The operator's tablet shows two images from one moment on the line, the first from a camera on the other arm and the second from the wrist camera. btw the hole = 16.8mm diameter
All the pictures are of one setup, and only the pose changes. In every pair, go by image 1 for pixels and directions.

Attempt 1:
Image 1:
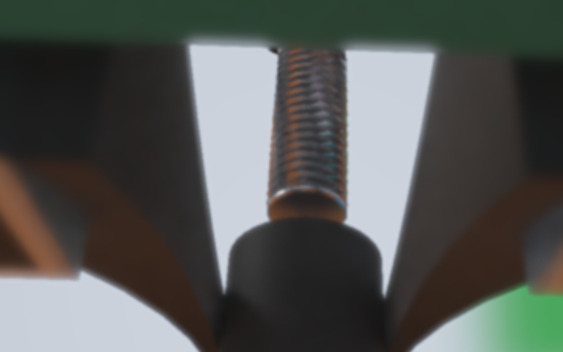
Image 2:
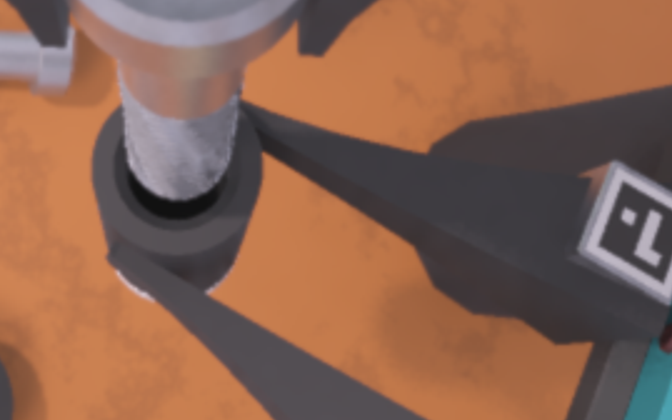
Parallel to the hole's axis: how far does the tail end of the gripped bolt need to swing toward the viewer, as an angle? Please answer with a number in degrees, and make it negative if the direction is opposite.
0

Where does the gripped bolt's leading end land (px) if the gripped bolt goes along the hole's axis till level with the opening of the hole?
(305, 263)

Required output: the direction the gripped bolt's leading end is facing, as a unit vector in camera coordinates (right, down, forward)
[-0.02, 0.83, -0.55]

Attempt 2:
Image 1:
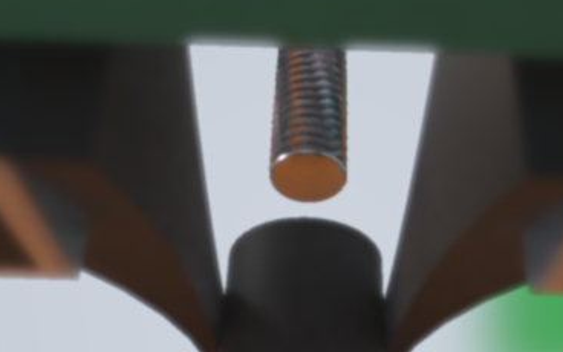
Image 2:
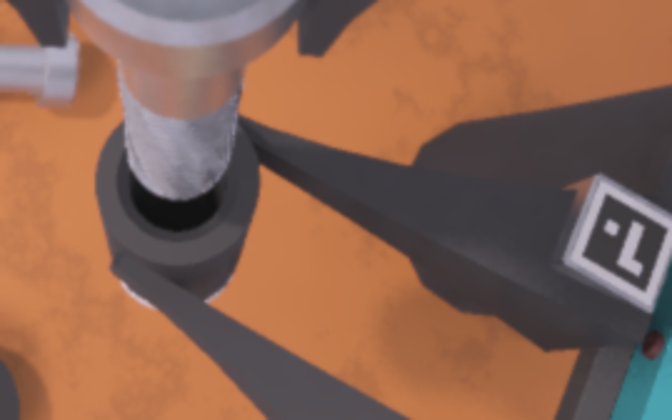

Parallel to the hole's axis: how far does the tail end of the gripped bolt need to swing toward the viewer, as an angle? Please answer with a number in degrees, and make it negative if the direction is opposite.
0

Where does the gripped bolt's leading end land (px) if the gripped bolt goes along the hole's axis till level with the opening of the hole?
(305, 263)

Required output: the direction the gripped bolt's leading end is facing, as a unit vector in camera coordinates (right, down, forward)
[-0.02, 0.84, -0.55]

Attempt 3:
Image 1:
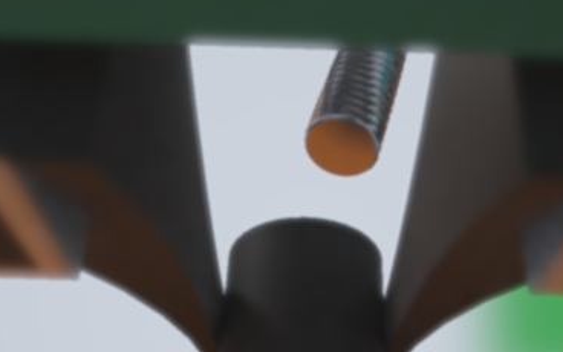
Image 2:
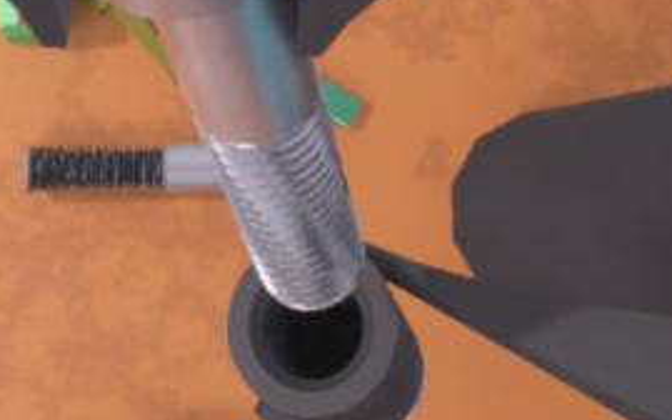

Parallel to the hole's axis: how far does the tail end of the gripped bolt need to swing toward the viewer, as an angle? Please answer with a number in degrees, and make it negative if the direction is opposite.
7

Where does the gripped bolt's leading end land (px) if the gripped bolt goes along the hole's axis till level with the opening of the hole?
(340, 259)

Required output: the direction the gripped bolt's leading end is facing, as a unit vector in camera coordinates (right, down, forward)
[-0.24, 0.74, -0.63]

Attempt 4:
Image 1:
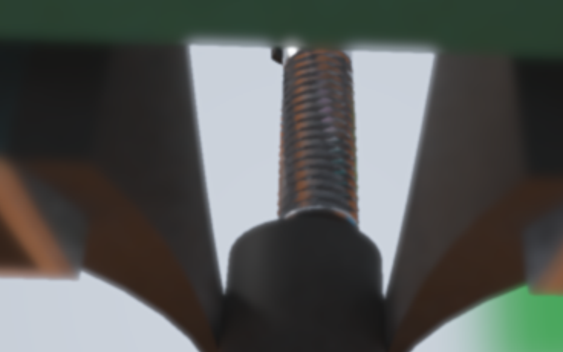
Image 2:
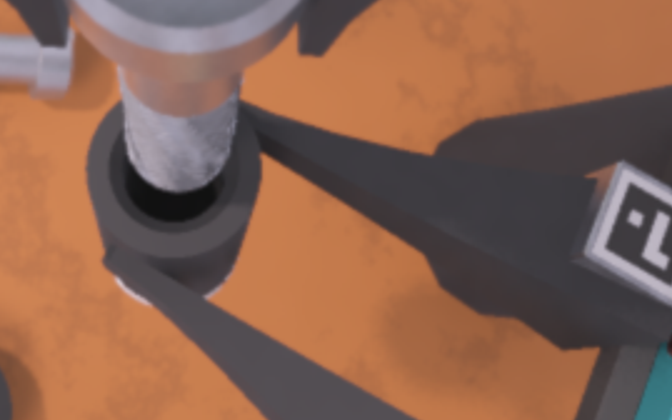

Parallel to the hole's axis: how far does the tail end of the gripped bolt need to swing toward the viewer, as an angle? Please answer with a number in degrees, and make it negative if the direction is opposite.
-1

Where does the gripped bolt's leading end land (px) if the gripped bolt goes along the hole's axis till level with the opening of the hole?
(317, 265)

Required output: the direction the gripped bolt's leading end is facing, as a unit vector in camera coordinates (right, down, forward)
[0.00, 0.84, -0.54]

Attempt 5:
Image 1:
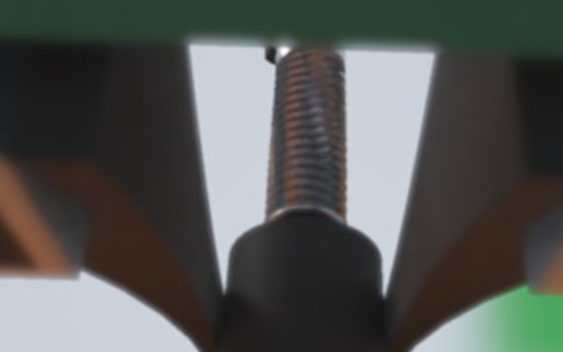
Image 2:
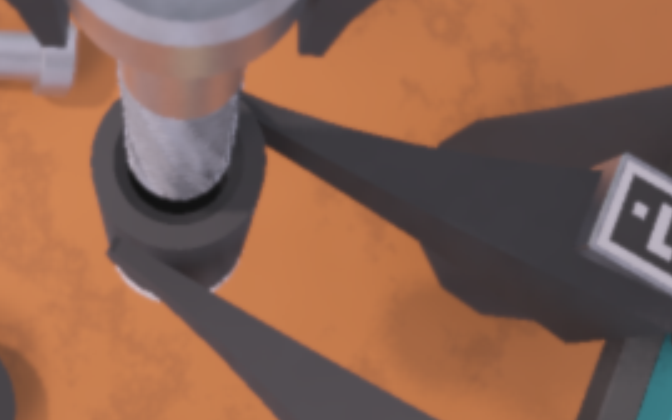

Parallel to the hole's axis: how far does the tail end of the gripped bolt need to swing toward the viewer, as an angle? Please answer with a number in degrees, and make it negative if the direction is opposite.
0

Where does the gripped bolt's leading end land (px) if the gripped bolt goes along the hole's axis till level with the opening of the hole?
(304, 263)

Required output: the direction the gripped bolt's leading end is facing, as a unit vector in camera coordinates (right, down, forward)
[-0.02, 0.84, -0.54]
